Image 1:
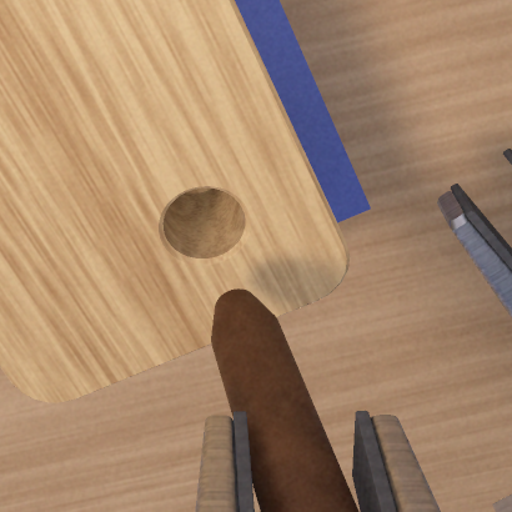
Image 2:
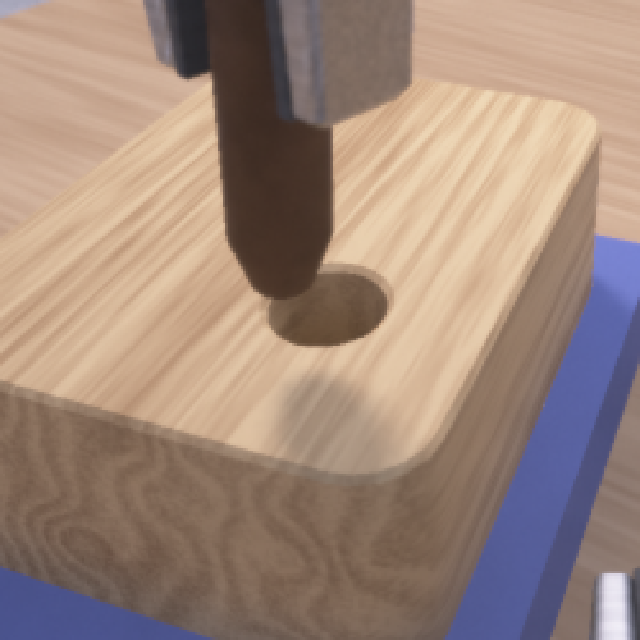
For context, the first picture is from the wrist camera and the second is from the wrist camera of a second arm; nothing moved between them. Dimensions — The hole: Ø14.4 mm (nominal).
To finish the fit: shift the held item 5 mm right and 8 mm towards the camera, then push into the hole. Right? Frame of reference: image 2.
No. That move goes the wrong way. Swing the held item's rear end 2° left and 7° away from the camera, pivoting on its tip. Move the held item 5 mm right and 8 mm away from the camera. Then slide it straight in.
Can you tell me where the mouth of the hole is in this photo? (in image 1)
(204, 226)
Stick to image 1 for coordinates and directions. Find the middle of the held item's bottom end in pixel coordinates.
(235, 306)
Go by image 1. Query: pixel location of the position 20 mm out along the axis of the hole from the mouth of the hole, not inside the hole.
(216, 302)
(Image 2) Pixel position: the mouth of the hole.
(327, 302)
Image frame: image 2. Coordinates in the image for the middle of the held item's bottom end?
(283, 276)
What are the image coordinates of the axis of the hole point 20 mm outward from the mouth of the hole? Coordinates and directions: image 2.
(316, 159)
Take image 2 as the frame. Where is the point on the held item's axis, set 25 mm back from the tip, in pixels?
(272, 81)
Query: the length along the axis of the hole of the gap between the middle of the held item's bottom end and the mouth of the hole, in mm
11 mm
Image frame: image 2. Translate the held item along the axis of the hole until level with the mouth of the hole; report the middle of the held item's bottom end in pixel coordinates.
(290, 352)
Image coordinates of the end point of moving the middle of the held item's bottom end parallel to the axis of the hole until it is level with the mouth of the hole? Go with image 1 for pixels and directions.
(227, 266)
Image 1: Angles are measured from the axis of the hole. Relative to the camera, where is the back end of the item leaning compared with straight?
Away from the camera
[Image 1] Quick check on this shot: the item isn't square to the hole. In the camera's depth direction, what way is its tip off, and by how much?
Toward the camera, 3°
